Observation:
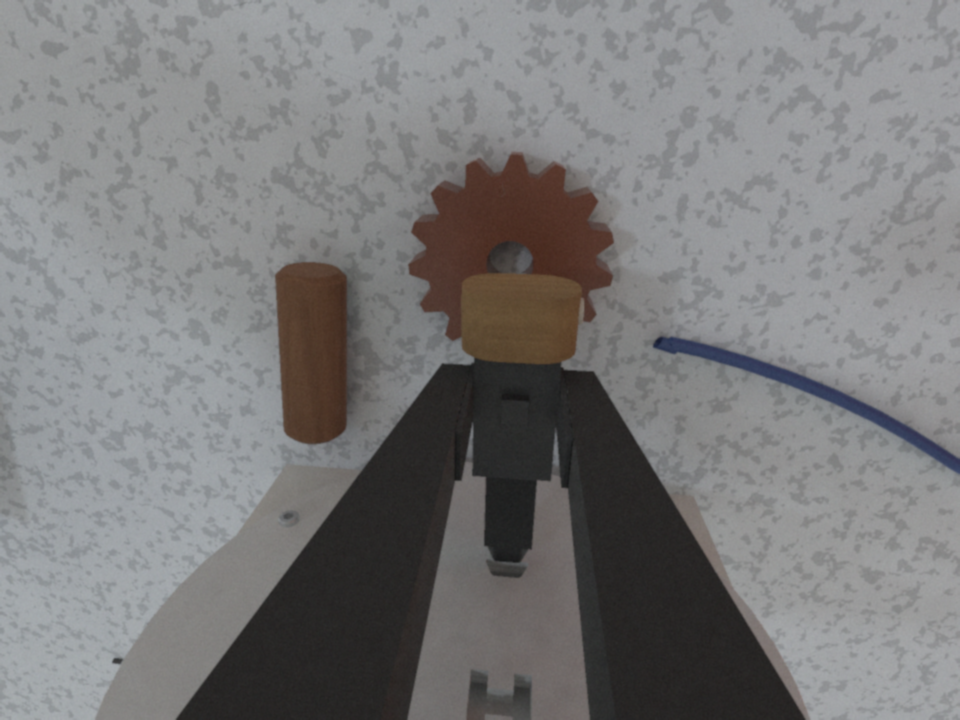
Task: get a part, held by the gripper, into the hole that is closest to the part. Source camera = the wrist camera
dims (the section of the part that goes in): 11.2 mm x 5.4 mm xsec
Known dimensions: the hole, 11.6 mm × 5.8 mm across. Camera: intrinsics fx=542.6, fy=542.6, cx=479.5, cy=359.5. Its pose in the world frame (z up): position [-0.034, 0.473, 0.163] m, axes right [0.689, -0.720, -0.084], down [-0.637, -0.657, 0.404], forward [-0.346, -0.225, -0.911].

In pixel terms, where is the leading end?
(507, 555)

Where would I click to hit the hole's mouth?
(506, 568)

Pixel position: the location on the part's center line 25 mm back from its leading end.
(511, 479)

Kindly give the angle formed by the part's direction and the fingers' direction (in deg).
90

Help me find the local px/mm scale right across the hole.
3.7

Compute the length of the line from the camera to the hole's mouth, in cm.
15.6 cm

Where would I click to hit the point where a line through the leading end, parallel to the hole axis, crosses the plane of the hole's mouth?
(506, 561)

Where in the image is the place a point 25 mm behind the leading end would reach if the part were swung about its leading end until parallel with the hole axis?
(512, 479)

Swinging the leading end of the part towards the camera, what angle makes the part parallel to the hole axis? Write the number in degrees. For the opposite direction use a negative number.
0

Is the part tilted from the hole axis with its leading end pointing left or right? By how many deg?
1° right

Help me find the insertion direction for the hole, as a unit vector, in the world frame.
[-0.74, -0.67, 0.00]

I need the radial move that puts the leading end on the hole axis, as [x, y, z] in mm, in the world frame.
[0.0, 0.0, 2.5]

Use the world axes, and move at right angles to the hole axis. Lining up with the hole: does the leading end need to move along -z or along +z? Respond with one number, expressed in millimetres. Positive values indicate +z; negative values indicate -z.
2.5

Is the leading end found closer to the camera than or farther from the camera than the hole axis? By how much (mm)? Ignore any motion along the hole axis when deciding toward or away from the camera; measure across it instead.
2.5 mm farther

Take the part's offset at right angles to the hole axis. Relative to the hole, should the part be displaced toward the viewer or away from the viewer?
Toward the viewer

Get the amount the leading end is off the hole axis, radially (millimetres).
2.5
